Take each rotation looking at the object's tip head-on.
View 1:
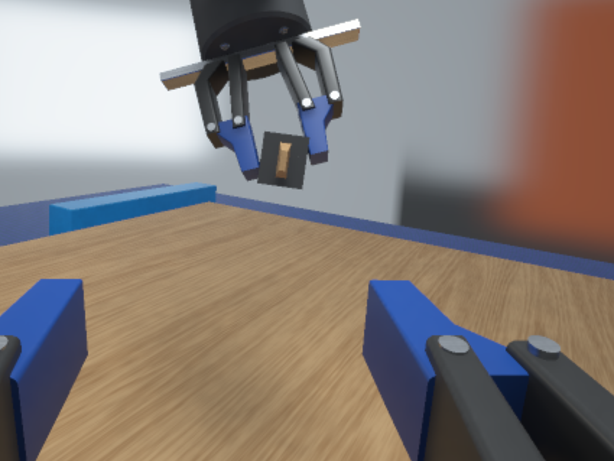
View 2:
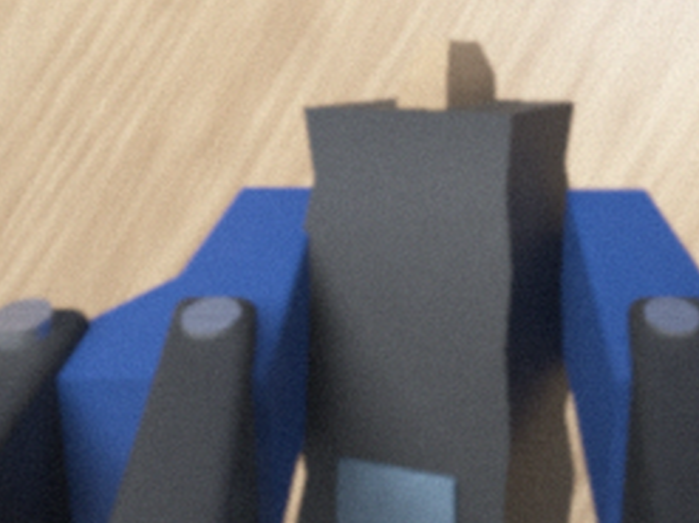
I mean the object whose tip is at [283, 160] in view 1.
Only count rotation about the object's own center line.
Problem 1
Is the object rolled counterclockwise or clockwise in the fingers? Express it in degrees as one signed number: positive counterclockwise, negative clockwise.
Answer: -22
